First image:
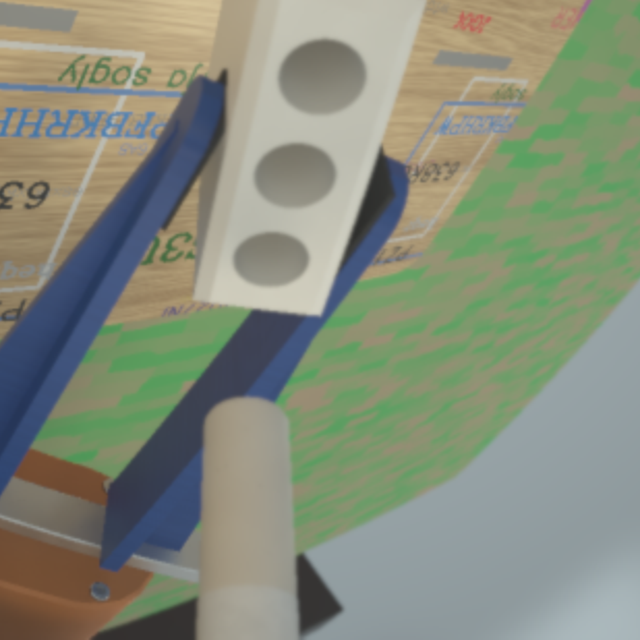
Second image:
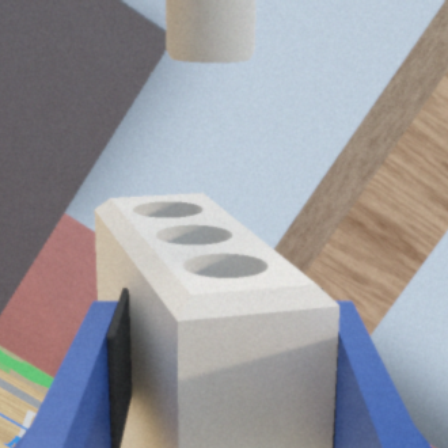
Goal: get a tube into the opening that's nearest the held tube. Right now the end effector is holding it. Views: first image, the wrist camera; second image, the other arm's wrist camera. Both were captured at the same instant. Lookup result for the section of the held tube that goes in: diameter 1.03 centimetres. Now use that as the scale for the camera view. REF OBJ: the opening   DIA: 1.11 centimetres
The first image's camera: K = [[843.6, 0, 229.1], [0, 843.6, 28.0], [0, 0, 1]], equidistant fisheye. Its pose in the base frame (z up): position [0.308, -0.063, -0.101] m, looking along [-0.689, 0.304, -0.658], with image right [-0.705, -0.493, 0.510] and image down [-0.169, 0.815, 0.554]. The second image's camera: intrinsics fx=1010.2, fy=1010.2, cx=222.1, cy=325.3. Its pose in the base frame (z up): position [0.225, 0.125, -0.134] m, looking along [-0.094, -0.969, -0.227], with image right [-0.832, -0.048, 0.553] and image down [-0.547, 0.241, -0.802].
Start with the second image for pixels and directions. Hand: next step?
Shift the tube 2 mm right and 4 mm to the far side. Then guide it straight in.
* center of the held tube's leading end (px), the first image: (246, 418)
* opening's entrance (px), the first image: (271, 260)
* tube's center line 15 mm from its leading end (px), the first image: (247, 523)
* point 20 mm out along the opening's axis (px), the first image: (275, 366)
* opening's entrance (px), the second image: (225, 265)
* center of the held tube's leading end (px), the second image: (210, 58)
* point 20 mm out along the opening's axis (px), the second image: (227, 108)
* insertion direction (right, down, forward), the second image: [-0.01, 0.94, 0.35]
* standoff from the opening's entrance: 26 mm
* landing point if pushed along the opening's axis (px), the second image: (209, 274)
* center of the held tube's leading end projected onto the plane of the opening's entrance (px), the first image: (245, 274)
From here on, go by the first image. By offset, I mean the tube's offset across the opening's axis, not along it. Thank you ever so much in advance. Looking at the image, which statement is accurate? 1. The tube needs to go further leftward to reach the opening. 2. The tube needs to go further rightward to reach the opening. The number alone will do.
2
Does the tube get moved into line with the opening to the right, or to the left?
right
